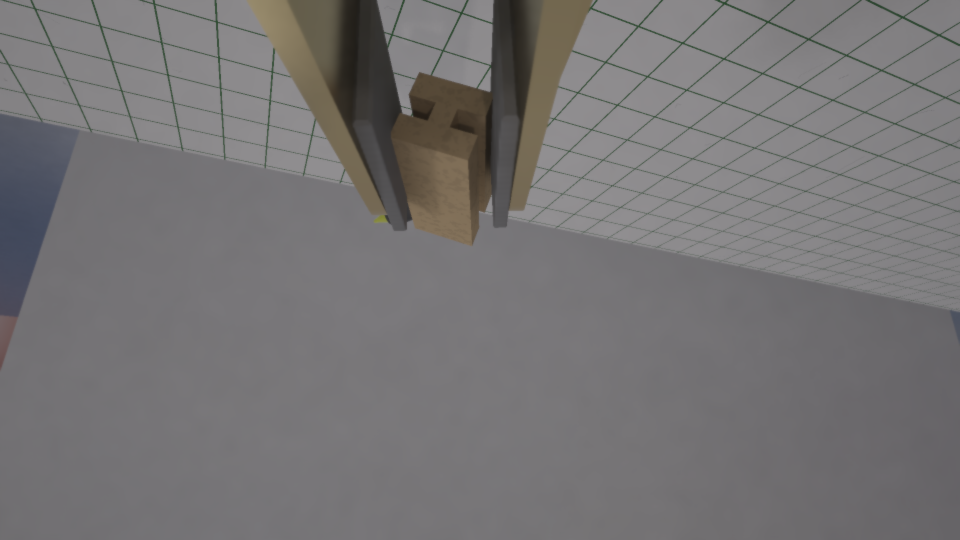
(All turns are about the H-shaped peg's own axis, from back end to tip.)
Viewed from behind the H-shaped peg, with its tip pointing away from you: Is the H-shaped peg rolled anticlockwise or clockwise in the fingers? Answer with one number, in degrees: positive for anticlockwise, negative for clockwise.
-21
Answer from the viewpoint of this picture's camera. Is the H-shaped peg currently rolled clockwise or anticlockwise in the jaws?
clockwise
